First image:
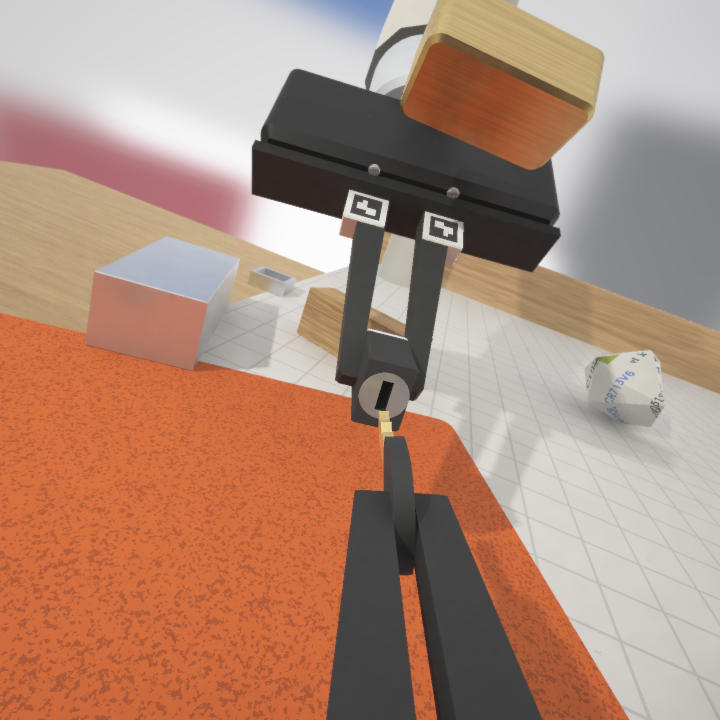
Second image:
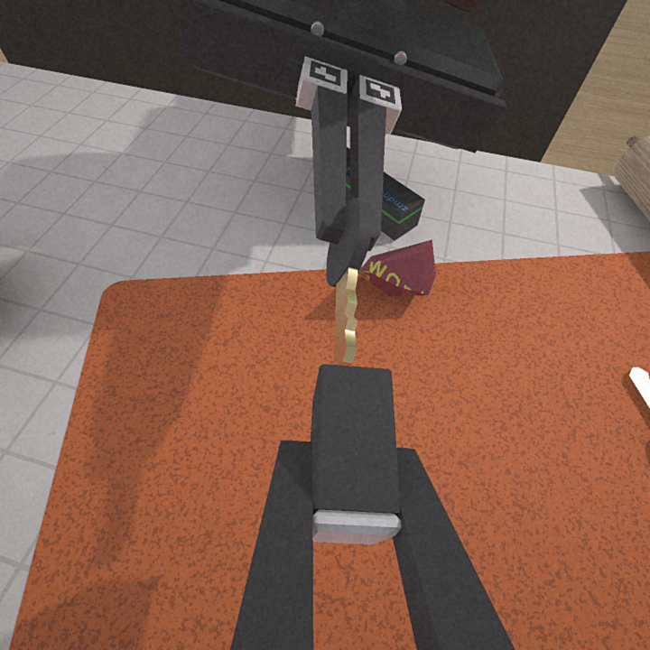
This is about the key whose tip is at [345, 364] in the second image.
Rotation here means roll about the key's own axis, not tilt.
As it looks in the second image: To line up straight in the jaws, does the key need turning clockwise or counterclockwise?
Counterclockwise
